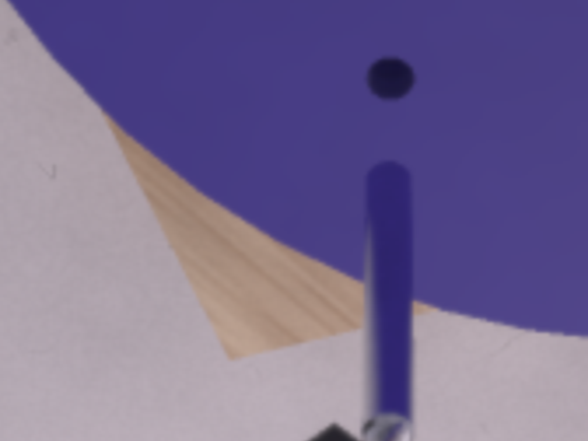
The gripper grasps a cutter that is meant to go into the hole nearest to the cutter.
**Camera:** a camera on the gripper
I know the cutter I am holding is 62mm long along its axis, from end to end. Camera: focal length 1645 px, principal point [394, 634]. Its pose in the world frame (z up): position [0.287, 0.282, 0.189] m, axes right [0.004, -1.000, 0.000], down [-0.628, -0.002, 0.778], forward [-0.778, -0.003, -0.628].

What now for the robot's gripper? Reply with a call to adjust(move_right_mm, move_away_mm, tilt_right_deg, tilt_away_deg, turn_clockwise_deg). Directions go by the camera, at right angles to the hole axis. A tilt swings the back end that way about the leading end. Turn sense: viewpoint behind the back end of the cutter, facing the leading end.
adjust(0.1, -0.1, 0, 0, 0)
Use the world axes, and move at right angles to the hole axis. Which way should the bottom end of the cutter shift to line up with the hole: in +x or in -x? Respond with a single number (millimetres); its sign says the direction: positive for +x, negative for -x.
+0.1
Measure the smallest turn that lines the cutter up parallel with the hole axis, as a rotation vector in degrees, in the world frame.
[0, 0, 0]
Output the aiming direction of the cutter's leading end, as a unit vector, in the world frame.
[0.00, 0.00, -1.00]
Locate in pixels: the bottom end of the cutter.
[388, 178]
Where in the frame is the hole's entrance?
[390, 78]
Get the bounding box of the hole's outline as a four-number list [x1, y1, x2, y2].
[366, 57, 414, 100]
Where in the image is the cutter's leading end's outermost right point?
[411, 178]
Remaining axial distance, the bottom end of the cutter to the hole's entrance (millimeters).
13.1 mm
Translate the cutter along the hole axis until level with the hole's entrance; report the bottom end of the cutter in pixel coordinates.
[389, 80]
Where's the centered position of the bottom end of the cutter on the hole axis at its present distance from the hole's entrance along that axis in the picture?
[390, 177]
